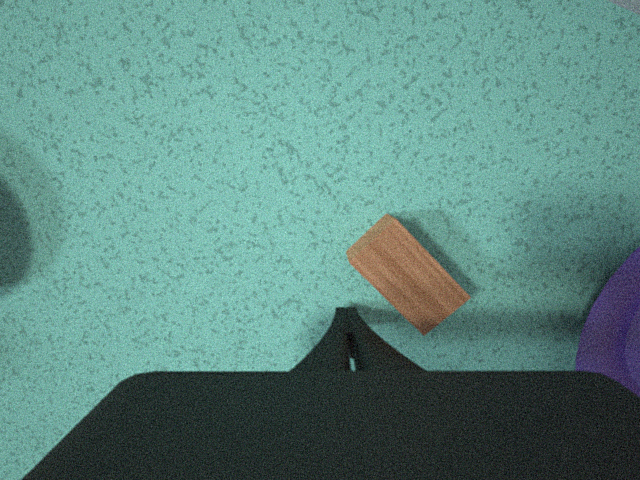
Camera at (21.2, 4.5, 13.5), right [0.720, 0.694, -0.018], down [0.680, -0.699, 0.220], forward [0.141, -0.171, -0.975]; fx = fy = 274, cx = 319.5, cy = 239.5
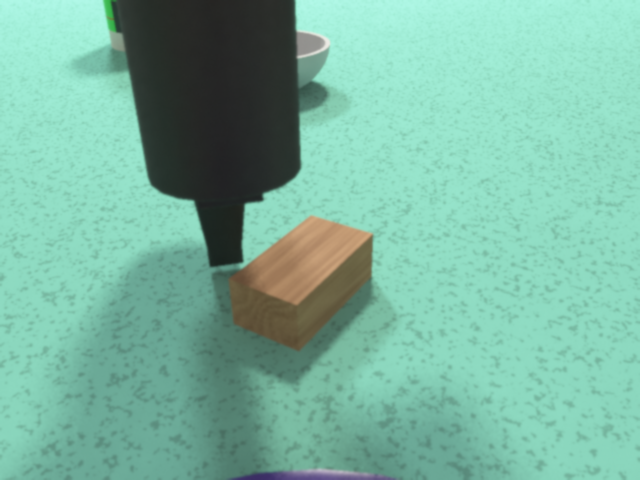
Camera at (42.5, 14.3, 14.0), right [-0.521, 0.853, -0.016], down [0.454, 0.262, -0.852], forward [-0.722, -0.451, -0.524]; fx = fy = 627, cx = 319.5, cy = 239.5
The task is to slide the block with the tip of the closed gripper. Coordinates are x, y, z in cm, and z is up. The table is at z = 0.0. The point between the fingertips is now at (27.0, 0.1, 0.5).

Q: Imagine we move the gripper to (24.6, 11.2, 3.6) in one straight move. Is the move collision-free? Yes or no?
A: No

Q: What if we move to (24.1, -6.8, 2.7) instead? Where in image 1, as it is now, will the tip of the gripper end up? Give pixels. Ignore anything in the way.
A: (200, 399)
